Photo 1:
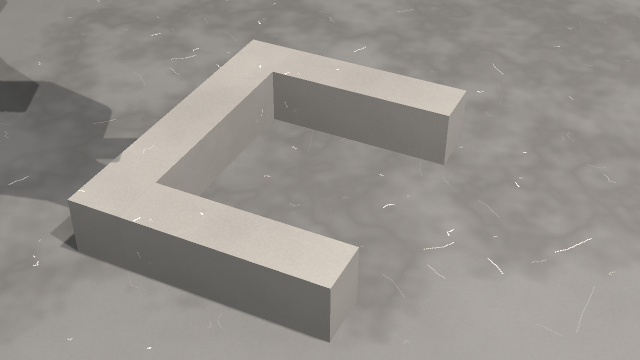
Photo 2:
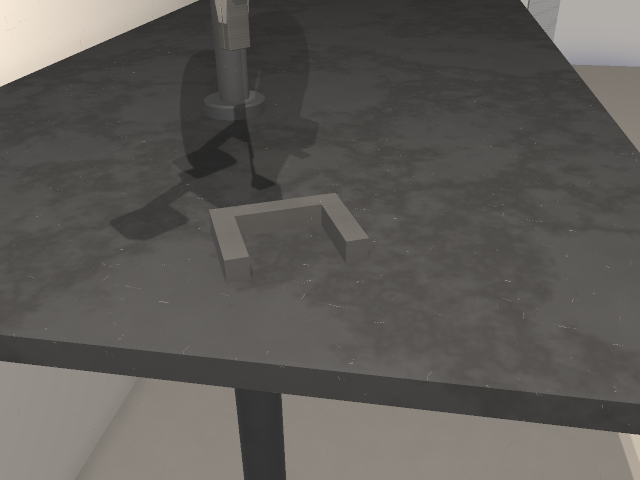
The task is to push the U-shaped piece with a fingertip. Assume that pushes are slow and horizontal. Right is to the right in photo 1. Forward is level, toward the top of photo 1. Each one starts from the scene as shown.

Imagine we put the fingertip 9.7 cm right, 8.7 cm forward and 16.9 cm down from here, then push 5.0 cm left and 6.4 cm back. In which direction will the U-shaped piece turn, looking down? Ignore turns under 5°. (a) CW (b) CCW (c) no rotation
a

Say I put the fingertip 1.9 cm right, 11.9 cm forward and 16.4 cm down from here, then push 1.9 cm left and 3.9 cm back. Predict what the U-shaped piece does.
It slides, and turns counterclockwise by about 10° (seen from above).

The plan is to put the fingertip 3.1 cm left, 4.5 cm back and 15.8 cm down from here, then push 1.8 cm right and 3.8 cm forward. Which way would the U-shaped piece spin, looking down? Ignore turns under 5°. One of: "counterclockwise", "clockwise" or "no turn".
no turn

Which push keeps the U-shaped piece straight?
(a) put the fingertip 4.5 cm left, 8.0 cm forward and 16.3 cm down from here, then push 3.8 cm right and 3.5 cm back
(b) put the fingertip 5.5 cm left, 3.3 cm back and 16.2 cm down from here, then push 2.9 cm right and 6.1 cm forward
(a)

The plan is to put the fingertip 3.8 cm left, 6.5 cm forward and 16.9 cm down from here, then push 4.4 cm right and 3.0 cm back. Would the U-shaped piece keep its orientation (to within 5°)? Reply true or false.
true

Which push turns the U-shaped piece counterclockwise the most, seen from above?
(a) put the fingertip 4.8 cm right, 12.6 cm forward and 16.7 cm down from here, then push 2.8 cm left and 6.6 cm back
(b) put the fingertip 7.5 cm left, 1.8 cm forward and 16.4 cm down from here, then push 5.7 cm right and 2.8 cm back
(b)

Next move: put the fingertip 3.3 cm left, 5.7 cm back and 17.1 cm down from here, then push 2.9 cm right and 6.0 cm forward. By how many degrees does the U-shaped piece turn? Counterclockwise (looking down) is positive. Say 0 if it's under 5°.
0

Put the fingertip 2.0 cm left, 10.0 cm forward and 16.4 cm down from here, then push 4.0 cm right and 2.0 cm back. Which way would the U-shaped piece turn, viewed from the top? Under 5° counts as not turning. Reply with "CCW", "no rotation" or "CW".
CW

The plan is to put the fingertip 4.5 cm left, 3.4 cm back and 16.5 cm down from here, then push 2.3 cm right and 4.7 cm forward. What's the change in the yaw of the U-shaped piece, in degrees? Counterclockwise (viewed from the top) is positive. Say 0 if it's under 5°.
-9

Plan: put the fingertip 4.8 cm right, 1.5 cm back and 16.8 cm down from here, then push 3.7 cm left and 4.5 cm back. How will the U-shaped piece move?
It slides, and turns clockwise by about 25° (seen from above).

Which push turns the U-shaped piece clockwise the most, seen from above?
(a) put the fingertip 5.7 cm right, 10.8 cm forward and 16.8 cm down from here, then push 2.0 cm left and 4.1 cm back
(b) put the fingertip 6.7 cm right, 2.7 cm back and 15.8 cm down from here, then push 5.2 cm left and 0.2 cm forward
(b)
